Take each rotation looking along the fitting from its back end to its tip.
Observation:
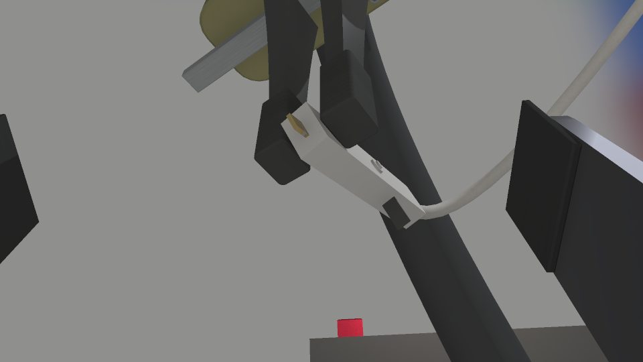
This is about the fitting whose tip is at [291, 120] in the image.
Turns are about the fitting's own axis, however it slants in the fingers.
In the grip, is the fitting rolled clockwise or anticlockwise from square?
Clockwise
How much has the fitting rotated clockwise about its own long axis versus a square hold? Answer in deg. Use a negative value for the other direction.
13
